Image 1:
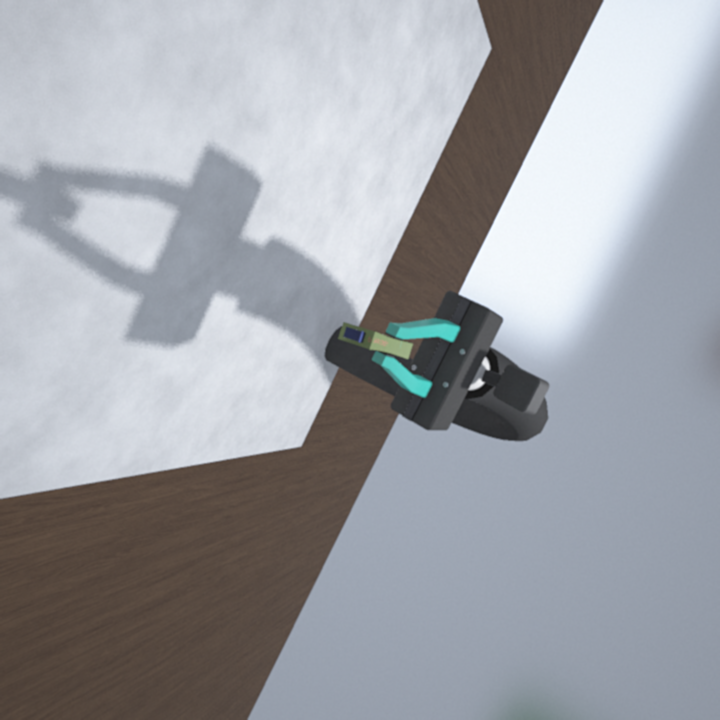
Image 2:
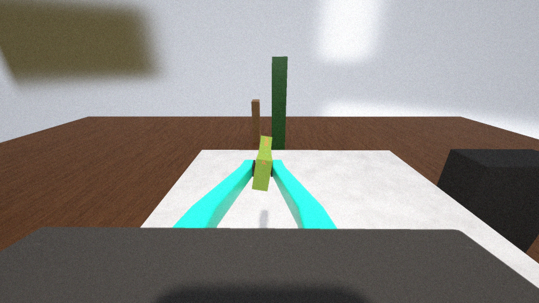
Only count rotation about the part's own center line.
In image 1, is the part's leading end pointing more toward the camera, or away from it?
toward

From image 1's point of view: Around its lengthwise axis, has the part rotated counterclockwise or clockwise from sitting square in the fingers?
counterclockwise
